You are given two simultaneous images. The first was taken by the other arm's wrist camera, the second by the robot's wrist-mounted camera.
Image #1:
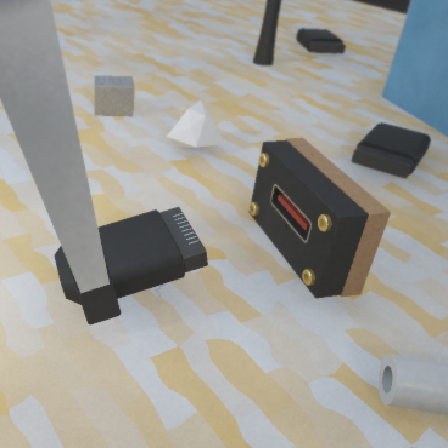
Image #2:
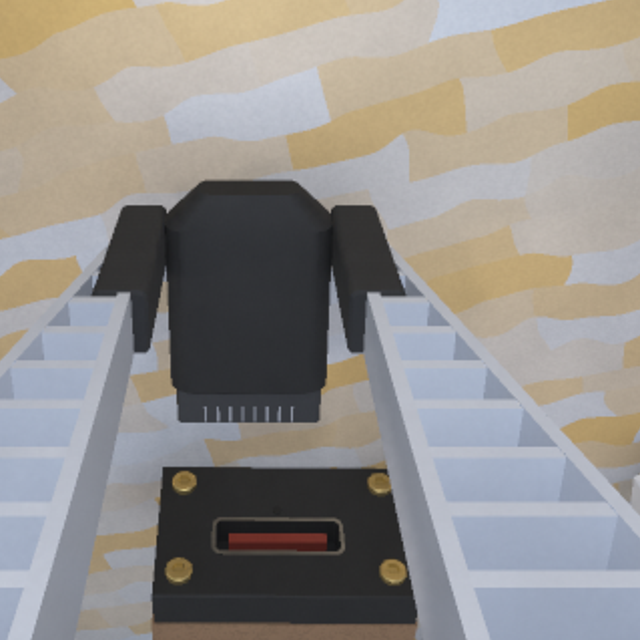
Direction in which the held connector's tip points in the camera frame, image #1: [0.95, -0.30, 0.11]
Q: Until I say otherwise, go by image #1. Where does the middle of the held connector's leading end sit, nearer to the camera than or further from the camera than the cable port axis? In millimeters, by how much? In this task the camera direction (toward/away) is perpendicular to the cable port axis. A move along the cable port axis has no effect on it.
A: Nearer, 5.8 mm
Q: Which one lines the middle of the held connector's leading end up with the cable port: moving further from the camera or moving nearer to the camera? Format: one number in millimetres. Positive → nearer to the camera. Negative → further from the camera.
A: -5.8
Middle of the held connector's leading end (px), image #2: (248, 412)
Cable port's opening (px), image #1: (289, 212)
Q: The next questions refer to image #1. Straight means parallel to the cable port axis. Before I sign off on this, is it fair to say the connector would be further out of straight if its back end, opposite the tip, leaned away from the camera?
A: Yes
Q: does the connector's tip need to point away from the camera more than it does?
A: yes
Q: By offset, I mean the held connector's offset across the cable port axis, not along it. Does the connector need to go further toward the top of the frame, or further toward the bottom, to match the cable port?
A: Further toward the top
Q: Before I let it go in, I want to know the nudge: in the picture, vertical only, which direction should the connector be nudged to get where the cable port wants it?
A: Up
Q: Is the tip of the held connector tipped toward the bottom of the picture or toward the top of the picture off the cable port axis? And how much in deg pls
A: Up, 12°
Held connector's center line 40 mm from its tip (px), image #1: (81, 269)
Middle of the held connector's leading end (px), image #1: (192, 234)
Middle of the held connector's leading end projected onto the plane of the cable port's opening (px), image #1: (299, 224)
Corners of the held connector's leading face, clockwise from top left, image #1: (178, 205), (206, 249), (208, 267), (181, 221)
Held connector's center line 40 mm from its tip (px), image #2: (248, 226)
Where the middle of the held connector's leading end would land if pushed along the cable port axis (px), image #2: (245, 533)
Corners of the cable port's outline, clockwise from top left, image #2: (216, 520), (338, 521), (341, 551), (215, 550)
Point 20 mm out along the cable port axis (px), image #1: (240, 216)
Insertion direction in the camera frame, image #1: [0.97, -0.09, 0.23]
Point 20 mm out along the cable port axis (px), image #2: (281, 480)
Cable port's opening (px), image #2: (278, 535)
